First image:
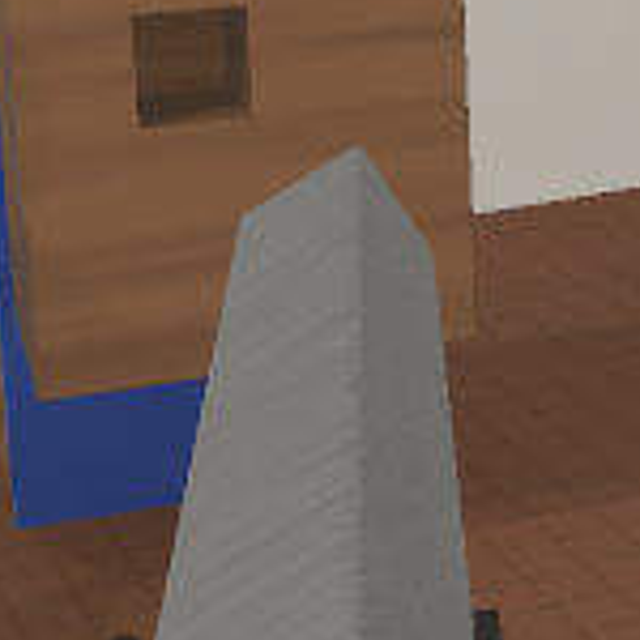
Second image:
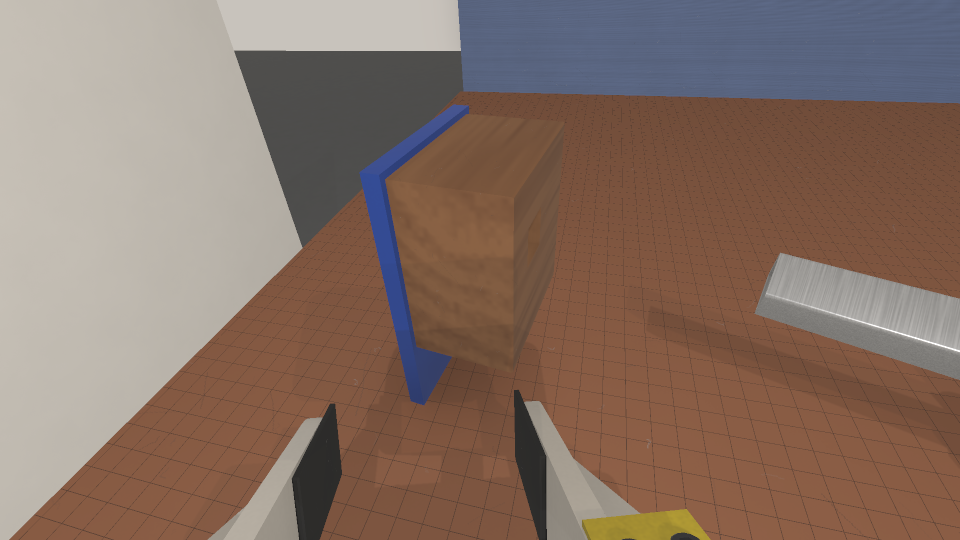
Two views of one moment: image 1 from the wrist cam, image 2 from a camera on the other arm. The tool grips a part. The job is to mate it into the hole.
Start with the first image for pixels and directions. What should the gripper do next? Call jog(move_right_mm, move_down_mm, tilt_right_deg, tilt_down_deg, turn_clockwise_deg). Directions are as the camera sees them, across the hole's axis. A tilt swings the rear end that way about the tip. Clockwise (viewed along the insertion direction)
jog(-3.6, -4.9, 13, 0, 29)
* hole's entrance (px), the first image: (192, 67)
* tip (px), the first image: (337, 240)
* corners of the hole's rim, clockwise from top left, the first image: (130, 15), (246, 5), (253, 116), (138, 129)
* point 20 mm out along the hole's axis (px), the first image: (218, 97)
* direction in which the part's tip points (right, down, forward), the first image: [-0.10, -0.17, 0.98]
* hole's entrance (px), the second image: (534, 237)
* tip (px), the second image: (766, 284)
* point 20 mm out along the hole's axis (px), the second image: (594, 247)
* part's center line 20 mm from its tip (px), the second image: (849, 307)
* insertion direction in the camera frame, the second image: [-0.93, -0.19, 0.32]
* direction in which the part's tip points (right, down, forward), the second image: [-0.82, -0.31, 0.48]
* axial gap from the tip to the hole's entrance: 71 mm
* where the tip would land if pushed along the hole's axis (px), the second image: (536, 244)
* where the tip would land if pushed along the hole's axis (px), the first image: (220, 101)
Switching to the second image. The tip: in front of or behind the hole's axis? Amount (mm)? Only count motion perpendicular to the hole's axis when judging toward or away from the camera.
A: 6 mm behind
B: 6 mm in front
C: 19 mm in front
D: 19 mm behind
A
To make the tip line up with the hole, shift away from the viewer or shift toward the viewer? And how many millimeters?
6 mm toward
